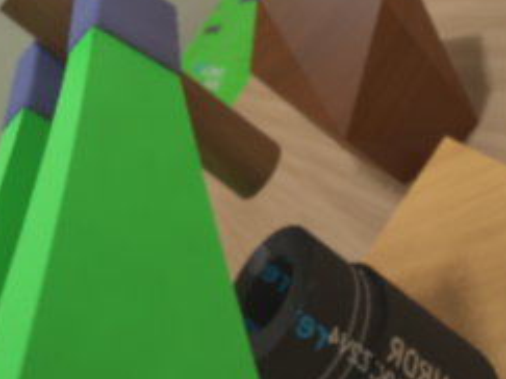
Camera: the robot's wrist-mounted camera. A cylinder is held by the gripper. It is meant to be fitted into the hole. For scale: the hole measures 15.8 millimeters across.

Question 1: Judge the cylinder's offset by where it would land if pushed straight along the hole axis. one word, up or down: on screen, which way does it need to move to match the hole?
down

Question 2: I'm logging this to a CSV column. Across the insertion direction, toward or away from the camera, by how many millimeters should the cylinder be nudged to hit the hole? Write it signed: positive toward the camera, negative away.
10

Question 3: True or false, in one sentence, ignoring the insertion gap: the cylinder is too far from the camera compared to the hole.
True, it is too far from the camera.

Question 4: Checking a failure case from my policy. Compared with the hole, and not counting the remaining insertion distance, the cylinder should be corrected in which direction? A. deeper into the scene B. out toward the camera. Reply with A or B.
B
